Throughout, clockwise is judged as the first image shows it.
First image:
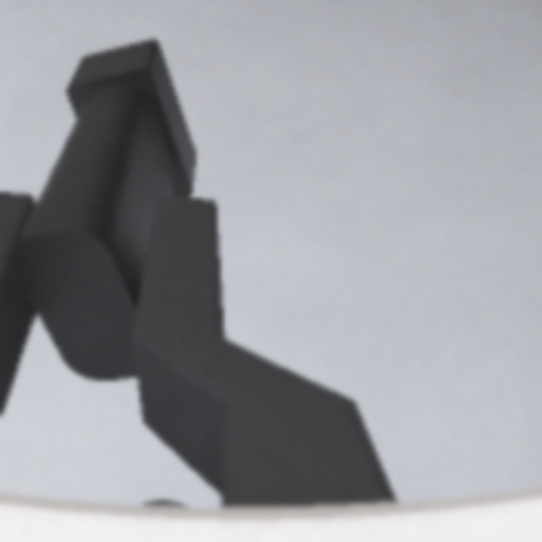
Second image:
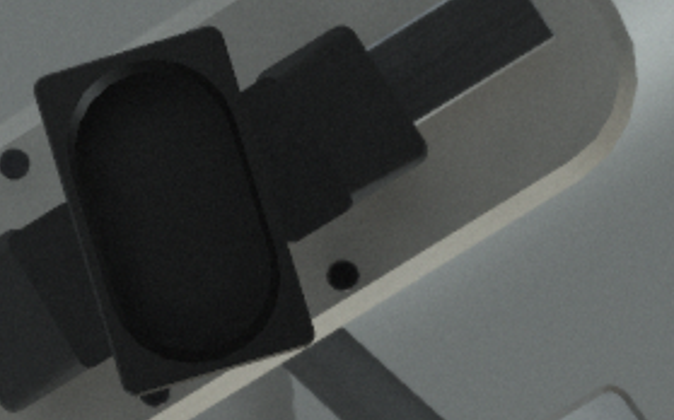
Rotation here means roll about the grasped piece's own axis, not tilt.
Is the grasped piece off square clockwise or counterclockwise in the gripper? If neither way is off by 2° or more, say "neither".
counterclockwise
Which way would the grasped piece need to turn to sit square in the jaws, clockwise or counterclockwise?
clockwise
